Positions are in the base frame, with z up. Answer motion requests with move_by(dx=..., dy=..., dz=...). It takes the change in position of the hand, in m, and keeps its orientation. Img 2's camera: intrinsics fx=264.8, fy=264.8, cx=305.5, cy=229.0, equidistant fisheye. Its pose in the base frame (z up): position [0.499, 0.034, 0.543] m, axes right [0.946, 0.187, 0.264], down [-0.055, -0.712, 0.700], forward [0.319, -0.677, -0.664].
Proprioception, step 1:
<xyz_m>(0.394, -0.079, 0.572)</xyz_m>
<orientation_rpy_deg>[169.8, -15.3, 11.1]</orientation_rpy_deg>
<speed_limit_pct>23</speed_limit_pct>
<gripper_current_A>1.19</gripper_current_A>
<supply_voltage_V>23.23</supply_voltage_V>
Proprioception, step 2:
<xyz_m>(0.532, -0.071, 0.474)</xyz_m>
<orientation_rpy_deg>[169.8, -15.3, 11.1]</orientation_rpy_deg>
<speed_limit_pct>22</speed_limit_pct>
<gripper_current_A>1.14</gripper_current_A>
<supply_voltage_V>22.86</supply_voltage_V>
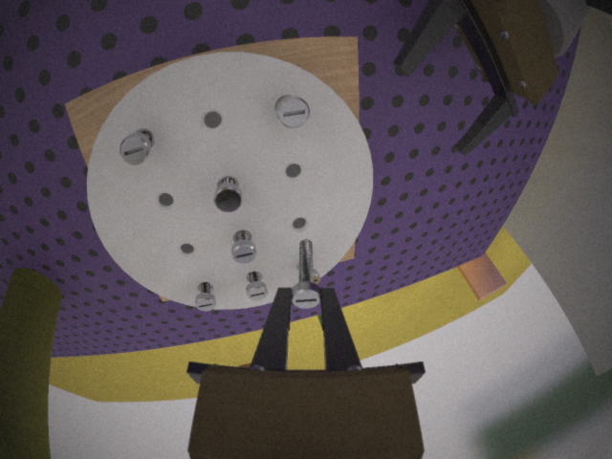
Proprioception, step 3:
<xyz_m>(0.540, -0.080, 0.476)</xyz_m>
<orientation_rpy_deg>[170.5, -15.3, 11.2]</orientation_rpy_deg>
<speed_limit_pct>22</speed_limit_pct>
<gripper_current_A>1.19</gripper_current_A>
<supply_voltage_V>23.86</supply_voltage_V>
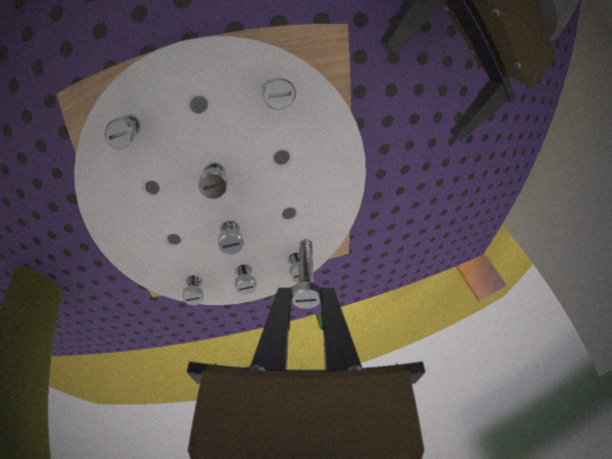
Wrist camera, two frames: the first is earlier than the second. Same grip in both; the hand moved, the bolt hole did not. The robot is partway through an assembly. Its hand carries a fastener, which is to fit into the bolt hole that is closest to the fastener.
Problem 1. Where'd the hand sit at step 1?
(0.394, -0.079, 0.572)
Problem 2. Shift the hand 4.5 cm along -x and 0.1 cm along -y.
move_by(dx=-0.045, dy=-0.001, dz=0.000)
